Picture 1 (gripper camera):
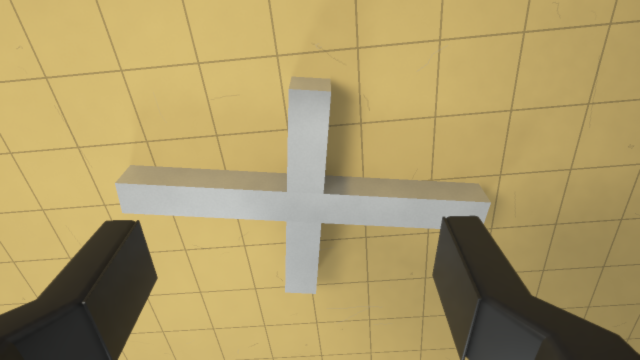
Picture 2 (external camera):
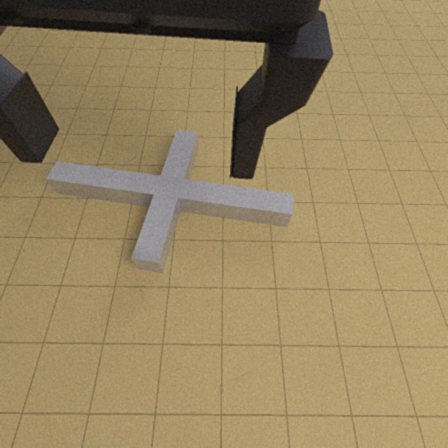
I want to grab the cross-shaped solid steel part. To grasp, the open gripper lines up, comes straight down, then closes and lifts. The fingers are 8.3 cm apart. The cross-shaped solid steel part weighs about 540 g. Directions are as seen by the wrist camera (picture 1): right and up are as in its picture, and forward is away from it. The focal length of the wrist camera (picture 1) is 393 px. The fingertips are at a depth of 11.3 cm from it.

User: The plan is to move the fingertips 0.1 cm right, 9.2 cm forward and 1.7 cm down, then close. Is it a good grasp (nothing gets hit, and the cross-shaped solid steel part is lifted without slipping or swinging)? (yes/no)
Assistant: yes

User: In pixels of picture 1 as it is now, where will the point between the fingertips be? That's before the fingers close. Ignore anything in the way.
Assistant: [306, 250]

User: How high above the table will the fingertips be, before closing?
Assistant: 0.6 cm

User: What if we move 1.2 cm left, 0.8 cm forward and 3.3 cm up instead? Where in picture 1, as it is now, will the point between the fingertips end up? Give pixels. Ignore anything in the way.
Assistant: [256, 136]

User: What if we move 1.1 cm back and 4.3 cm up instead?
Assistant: [289, 90]

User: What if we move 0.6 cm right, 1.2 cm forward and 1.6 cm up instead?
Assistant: [312, 193]

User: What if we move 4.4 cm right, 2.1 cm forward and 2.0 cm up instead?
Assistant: [425, 179]

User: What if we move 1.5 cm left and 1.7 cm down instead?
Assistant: [240, 308]

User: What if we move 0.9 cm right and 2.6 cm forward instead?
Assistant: [321, 236]

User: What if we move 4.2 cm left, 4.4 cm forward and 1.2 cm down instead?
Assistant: [193, 260]
